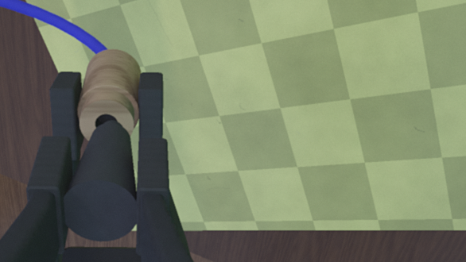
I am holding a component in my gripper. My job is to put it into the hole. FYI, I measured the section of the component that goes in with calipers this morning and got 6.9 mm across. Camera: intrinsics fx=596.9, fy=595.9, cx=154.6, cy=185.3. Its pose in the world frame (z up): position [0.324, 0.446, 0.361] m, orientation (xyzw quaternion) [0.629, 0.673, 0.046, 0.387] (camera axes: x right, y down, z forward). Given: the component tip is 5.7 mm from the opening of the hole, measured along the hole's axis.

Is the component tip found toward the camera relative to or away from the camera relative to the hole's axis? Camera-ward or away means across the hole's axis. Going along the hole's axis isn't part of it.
toward
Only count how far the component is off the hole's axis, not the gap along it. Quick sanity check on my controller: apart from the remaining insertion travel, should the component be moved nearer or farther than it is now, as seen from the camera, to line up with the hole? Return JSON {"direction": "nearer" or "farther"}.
{"direction": "farther"}
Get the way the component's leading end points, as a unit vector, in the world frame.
[0.00, -0.45, -0.90]
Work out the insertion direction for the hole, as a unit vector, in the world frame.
[0.01, -0.46, -0.89]
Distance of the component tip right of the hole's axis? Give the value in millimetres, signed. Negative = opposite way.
+2
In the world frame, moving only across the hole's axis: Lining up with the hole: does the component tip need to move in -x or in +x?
+x
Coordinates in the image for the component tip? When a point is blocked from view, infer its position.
(112, 129)
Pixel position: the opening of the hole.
(106, 124)
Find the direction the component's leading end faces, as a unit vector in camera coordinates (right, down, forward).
[0.02, -0.58, 0.81]
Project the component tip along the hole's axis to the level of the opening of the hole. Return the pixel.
(113, 120)
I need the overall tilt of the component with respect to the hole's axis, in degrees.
1
